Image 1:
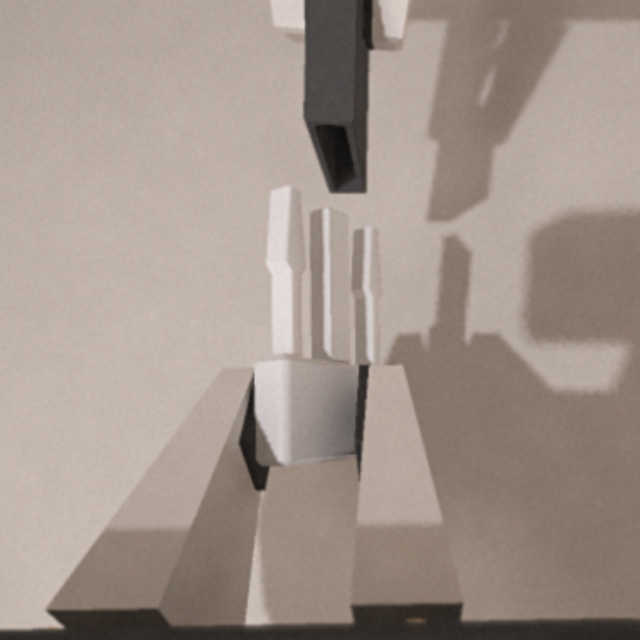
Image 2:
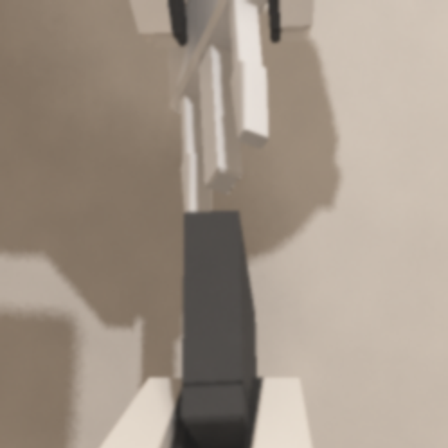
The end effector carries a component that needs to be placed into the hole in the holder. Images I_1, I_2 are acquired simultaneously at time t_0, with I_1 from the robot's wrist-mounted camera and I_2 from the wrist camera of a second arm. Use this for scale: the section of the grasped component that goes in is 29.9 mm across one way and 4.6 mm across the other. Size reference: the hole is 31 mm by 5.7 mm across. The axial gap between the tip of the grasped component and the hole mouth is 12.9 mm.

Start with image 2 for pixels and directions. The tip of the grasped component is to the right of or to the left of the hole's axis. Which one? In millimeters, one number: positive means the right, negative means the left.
-0.1
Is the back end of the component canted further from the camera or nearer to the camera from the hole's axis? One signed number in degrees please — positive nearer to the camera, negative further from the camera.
+1.2
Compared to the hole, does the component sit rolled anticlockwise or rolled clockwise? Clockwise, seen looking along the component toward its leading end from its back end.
anticlockwise
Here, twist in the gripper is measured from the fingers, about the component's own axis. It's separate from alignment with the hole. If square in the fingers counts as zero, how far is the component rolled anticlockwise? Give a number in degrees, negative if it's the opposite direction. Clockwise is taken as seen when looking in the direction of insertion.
+31.2
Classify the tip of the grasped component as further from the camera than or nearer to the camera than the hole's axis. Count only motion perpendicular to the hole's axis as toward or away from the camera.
nearer
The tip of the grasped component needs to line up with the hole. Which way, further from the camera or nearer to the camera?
further
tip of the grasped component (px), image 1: [329, 212]
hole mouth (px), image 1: [339, 162]
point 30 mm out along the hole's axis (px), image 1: [336, 309]
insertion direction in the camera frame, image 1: [0.02, -1.00, 0.01]
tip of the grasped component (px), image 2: [223, 183]
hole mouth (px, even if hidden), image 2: [225, 269]
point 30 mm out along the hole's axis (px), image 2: [223, 139]
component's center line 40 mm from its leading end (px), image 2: [213, 14]
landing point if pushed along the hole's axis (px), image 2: [224, 244]
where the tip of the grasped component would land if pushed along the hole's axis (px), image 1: [330, 145]
